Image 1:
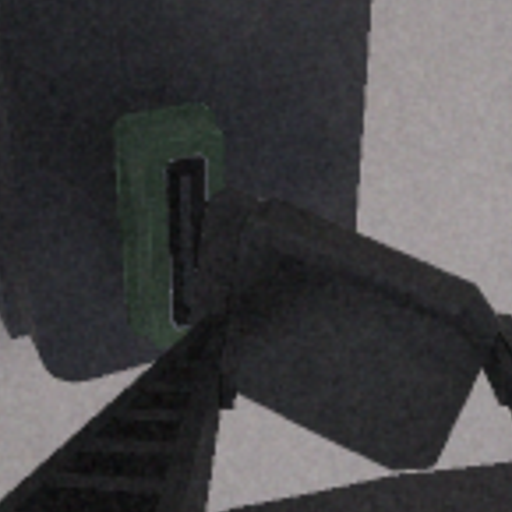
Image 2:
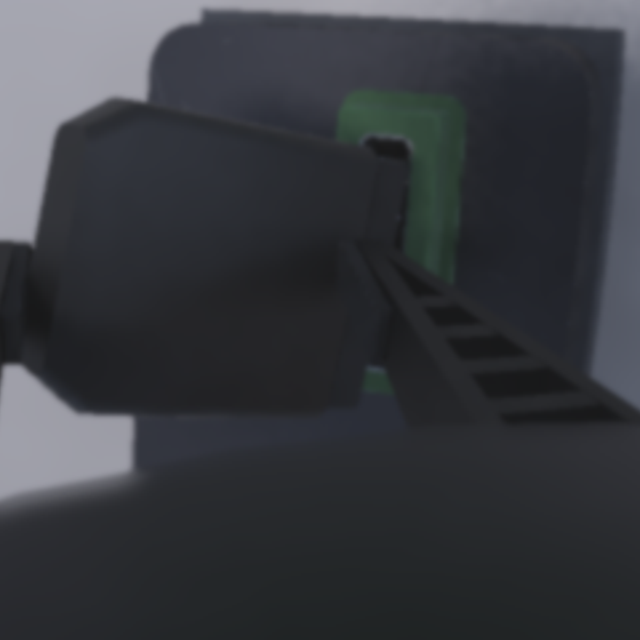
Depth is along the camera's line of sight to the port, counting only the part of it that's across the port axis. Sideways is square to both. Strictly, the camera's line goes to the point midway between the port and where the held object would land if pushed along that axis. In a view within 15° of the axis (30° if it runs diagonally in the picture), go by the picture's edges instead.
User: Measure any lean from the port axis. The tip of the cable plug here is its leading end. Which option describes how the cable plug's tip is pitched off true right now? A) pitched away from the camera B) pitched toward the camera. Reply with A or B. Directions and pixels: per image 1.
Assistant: B

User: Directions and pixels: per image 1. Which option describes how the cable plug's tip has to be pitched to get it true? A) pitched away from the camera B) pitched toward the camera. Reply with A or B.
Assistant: A

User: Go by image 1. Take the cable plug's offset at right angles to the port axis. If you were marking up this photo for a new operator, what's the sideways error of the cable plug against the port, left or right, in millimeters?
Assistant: Left, 1.4 mm

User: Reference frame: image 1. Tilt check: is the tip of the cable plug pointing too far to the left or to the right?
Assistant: left

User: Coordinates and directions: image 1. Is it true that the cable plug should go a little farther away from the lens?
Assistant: Yes
